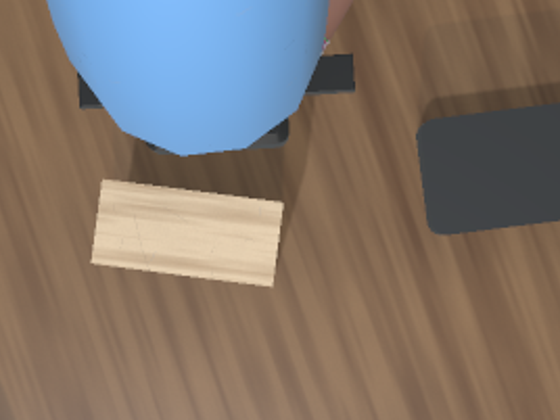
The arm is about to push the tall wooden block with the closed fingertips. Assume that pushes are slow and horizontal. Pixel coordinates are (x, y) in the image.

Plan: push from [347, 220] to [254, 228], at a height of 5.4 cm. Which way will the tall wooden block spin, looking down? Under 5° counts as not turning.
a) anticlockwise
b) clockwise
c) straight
c
